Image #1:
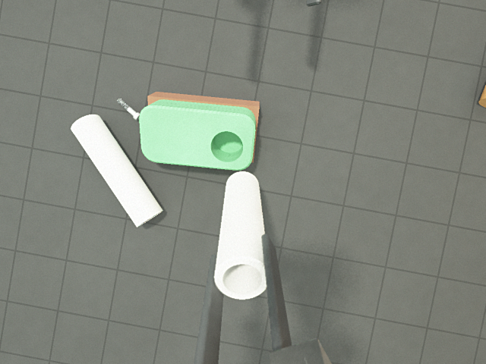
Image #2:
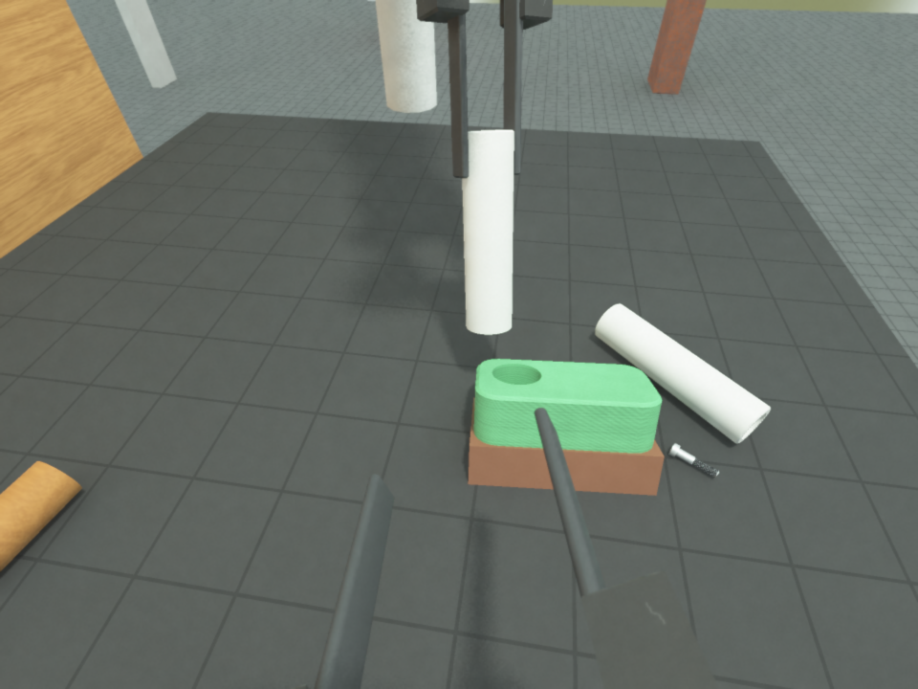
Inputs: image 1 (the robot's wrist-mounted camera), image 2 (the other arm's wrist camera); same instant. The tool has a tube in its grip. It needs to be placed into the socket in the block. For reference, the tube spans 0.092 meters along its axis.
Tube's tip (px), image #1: [242, 186]
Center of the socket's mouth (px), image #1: [226, 147]
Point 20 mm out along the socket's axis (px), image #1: [223, 156]
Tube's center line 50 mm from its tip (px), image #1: [242, 225]
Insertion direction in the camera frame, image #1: [0.05, -0.43, 0.90]
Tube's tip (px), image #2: [488, 325]
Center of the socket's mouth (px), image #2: [516, 373]
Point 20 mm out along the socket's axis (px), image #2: [519, 334]
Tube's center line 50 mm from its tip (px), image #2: [488, 227]
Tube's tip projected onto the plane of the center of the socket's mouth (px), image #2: [487, 353]
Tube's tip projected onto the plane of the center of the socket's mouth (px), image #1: [243, 177]

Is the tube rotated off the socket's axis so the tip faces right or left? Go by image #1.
Left

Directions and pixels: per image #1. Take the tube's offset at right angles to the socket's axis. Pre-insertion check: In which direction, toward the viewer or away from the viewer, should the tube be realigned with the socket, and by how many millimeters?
Toward the viewer, 21.1 mm

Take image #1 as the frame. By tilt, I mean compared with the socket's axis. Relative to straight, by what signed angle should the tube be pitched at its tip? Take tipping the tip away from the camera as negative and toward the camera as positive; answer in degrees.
+2°

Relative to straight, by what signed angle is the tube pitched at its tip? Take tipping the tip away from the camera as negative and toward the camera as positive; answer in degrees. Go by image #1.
-2°

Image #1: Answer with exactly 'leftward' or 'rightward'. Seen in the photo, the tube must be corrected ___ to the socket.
leftward

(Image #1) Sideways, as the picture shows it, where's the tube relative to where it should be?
Too far right
